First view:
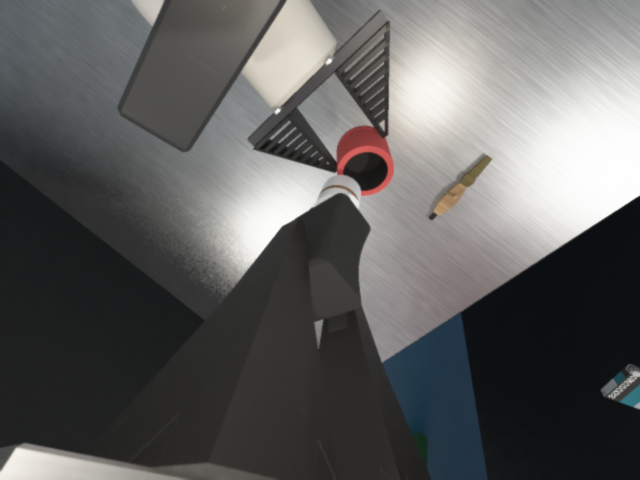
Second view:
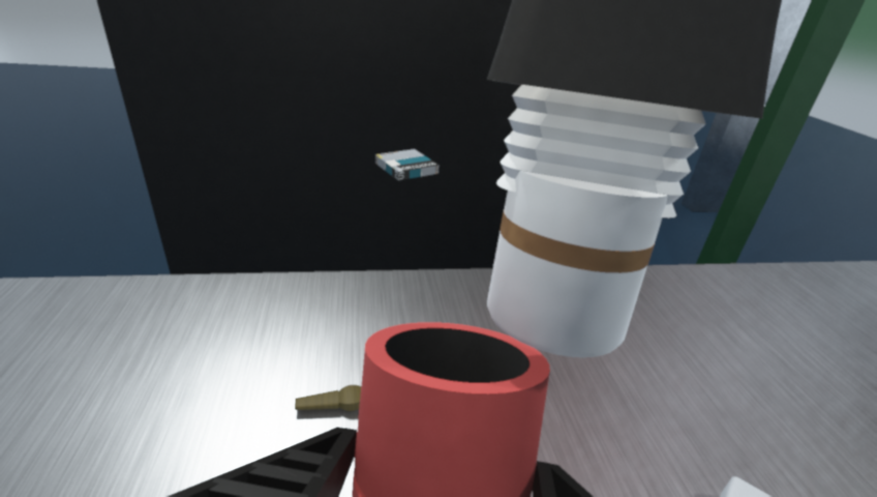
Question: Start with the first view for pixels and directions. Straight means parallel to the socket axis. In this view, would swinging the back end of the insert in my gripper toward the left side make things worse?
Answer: Yes
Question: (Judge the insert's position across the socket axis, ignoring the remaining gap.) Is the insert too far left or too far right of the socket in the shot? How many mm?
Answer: Left, 13.7 mm
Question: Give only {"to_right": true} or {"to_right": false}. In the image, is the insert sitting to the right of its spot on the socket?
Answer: {"to_right": false}
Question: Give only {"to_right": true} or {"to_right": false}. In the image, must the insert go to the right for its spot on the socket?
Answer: {"to_right": true}
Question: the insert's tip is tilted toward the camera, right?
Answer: no
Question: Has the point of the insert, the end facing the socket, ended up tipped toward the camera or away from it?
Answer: Away from it
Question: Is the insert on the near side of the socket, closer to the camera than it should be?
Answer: No
